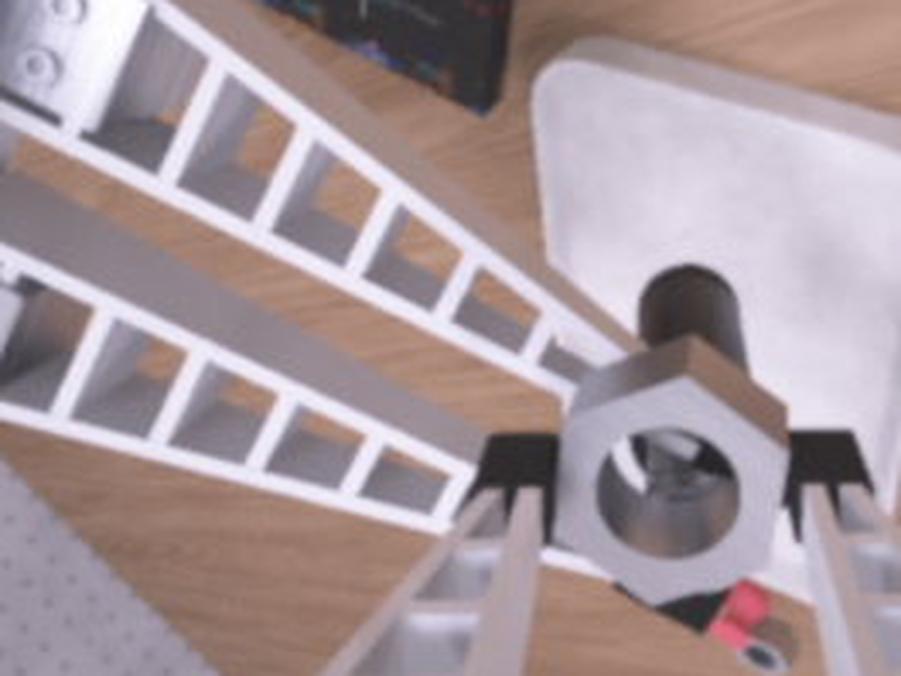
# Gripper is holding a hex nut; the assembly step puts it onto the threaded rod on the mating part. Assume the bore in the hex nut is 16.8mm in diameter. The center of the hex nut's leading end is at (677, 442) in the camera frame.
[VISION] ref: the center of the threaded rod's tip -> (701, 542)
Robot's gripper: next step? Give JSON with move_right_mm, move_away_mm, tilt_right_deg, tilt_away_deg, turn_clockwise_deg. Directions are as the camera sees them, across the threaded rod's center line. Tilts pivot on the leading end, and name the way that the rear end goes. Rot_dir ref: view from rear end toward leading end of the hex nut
{"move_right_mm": 2.6, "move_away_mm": 15.8, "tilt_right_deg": 5, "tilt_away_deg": -1, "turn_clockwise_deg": 0}
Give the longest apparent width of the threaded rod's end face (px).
110
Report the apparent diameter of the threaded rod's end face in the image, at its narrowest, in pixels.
98
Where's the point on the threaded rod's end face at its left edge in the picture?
(646, 544)
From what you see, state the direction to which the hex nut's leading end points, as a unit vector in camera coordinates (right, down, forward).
[0.08, -0.28, 0.96]
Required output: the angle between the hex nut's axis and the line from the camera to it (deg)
26
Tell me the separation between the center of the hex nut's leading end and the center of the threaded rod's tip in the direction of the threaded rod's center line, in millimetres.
2.9
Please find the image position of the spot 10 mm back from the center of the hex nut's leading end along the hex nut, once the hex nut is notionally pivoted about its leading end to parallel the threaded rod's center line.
(678, 478)
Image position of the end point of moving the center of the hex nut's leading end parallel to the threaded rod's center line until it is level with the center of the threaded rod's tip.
(677, 432)
